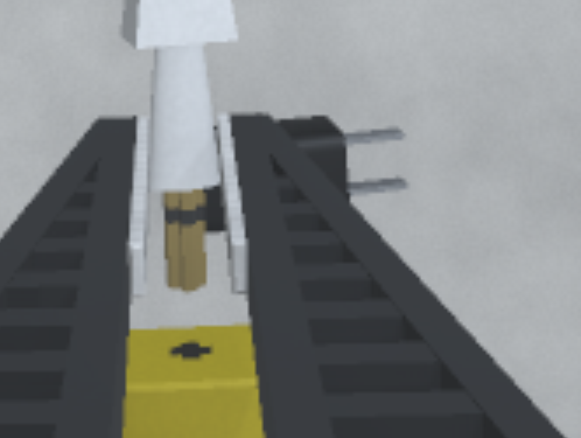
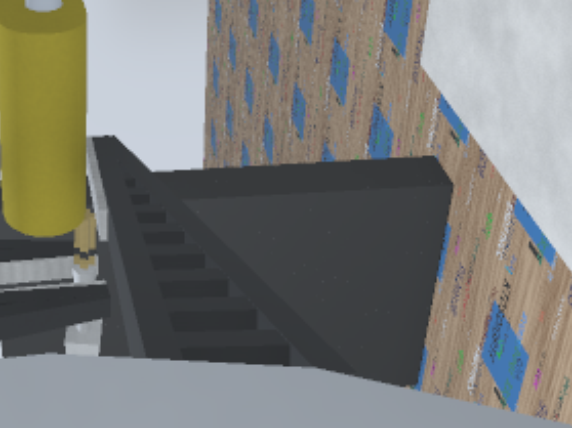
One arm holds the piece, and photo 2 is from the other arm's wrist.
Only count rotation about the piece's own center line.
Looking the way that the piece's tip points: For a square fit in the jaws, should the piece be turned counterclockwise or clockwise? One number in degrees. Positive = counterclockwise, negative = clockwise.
-15
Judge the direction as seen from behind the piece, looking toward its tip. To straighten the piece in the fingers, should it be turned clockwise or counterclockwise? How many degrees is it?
15° clockwise
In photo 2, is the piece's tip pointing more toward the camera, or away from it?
toward
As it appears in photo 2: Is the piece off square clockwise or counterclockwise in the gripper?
clockwise
